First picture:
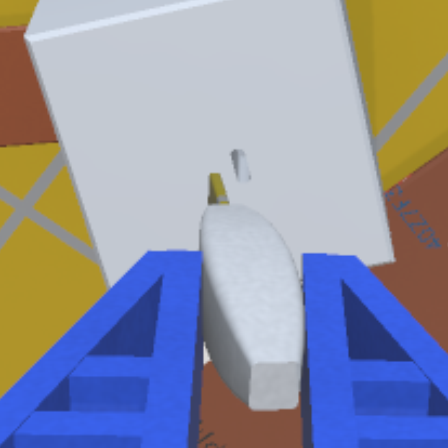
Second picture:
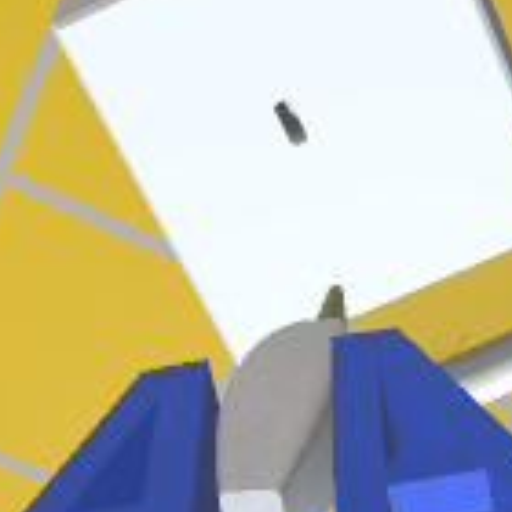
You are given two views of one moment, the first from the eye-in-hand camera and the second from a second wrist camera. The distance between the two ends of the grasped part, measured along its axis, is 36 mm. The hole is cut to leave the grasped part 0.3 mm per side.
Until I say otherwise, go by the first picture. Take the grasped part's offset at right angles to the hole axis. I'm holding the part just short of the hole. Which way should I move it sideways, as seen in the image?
Right.
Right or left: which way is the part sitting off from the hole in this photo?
left
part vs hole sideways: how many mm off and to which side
3 mm, left
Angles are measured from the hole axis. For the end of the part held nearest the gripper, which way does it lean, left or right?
right
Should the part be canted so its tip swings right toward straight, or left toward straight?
Right
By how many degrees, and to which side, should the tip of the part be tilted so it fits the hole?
9° to the right
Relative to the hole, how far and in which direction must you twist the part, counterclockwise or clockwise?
Twist it 17° counterclockwise.
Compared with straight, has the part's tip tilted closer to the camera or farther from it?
Closer to the camera.
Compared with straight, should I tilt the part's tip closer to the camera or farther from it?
Farther from the camera.
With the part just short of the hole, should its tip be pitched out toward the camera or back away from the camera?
Back away from the camera
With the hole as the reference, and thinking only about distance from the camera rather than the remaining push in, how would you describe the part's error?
Closer to the camera than the target
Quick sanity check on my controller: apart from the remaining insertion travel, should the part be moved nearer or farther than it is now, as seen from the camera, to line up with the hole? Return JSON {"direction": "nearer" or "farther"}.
{"direction": "farther"}
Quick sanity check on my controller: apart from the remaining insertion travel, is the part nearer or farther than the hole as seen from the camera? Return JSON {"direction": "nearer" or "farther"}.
{"direction": "nearer"}
